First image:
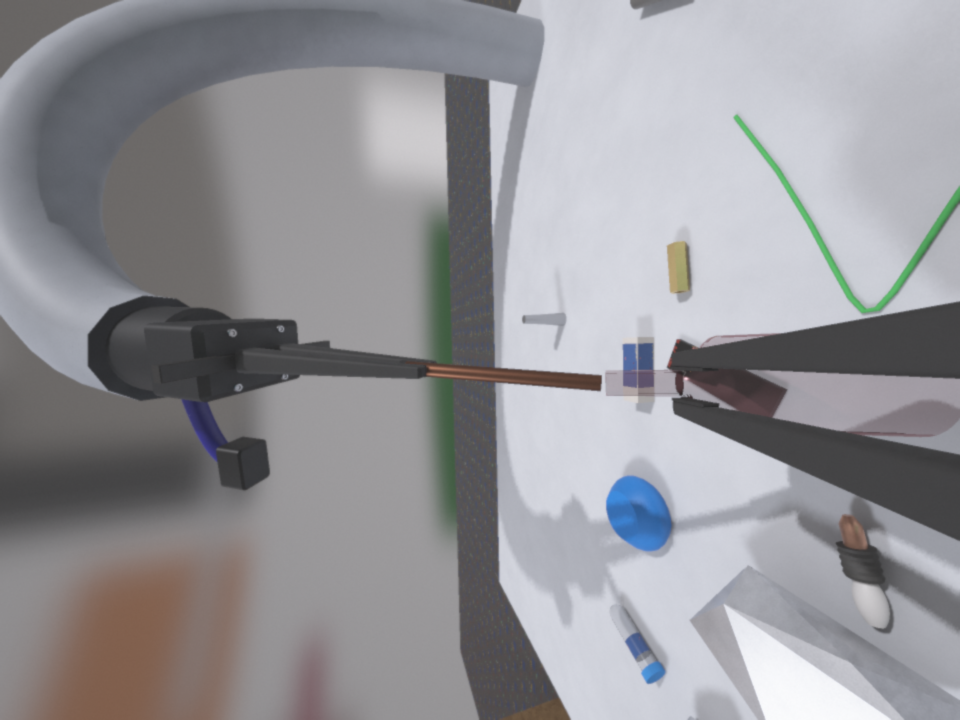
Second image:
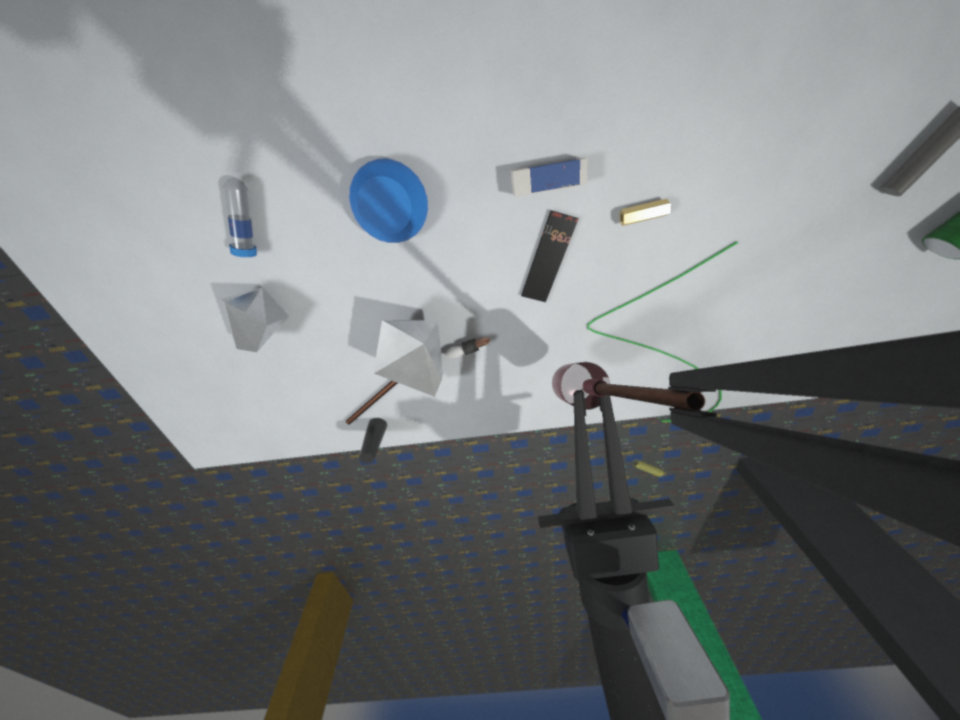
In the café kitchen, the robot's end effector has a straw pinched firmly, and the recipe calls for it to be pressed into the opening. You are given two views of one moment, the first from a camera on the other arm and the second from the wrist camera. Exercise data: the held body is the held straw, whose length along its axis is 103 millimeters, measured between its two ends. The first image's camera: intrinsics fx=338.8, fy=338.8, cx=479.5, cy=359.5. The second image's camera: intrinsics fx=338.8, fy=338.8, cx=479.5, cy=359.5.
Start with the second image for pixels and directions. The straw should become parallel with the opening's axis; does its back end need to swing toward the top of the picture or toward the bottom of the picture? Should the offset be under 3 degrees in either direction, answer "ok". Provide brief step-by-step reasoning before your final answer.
Tip at [601, 388]
50 mm back along its center line: [634, 392]
If it were straight, that would be at [626, 393]
The difference has a component of 1.6 px toward the top of the picture
At about 1.8 px/mm, that's 1.6 / 1.8 = 0.9 mm
Its back end leans asin(0.9 / 50) = 1° that way, so its tip points toward the bottom of the picture
=> ok

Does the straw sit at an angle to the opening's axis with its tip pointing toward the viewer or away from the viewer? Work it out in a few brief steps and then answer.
If it were straight, the straw would be seen about 15° from end-on
It's seen about 20° from end-on
Its back end leans 20 - 15 = 5° away from the viewer, so its tip points toward the viewer
=> Toward

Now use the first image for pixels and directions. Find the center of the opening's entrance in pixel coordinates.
[605, 383]

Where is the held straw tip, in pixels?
[601, 383]

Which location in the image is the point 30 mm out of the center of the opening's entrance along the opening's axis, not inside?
[541, 383]

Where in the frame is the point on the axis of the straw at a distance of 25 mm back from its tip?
[547, 379]

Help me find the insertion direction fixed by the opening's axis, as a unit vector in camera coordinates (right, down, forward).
[0.95, -0.03, -0.30]

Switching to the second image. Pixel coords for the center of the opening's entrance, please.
[600, 388]

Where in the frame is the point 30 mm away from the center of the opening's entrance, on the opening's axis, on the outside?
[613, 390]

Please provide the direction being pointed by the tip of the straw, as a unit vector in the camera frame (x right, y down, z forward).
[-0.01, 0.04, 1.00]

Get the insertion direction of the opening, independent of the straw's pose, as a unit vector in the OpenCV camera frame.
[0.08, 0.03, 1.00]

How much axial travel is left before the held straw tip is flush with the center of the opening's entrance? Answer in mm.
2.0 mm

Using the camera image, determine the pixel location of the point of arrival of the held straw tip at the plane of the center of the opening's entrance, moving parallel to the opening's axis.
[600, 388]

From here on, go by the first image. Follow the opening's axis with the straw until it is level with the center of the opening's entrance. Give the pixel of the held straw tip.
[605, 383]
